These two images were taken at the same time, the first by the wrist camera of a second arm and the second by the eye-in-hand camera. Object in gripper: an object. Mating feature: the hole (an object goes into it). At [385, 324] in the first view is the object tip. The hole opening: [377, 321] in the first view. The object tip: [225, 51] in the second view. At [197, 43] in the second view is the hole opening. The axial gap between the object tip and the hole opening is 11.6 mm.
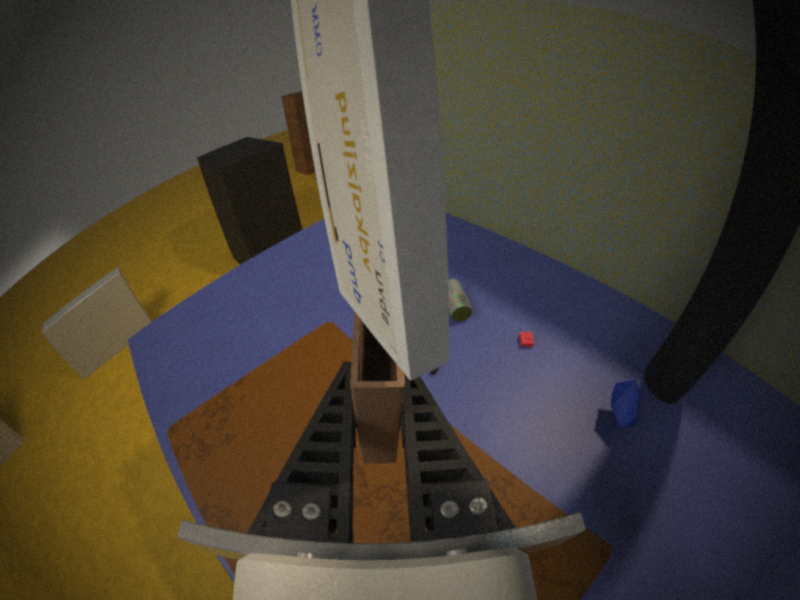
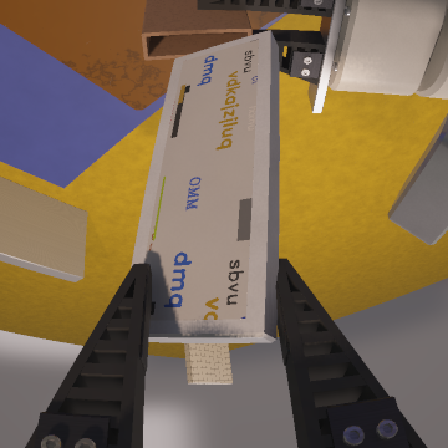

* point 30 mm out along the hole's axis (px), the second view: [200, 80]
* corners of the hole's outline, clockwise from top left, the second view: [145, 36], [247, 32], [246, 52], [148, 56]
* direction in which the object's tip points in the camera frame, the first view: [0.10, 0.83, 0.54]
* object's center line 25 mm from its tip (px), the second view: [220, 90]

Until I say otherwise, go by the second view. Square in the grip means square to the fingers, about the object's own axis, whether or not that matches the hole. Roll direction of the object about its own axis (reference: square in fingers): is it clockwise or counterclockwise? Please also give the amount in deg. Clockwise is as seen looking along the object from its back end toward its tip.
25.7° counterclockwise

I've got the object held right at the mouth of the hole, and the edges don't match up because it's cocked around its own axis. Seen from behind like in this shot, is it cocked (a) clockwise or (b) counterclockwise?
b

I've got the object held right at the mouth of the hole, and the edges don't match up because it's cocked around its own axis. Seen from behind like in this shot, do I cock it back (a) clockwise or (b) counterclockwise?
a

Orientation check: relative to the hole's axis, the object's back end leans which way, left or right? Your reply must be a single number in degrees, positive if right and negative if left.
-10.5

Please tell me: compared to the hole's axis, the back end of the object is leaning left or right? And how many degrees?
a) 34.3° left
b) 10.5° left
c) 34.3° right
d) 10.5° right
b
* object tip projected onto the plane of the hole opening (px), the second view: [223, 38]
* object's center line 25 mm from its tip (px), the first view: [373, 242]

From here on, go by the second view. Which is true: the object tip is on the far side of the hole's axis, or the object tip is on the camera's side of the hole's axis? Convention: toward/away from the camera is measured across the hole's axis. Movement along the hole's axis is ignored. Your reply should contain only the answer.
camera's side

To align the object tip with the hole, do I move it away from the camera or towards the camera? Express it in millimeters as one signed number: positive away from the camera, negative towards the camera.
+1.0

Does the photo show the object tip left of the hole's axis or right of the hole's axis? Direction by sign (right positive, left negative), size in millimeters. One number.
+12.5

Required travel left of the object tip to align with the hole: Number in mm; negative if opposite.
+12.5
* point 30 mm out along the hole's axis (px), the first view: [376, 245]

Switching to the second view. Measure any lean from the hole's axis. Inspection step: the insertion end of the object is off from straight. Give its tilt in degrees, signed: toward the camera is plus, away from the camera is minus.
6.6°

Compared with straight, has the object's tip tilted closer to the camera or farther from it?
Closer to the camera.
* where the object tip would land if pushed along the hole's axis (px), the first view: [385, 350]

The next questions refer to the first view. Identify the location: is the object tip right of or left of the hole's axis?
right

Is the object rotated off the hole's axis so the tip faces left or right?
right
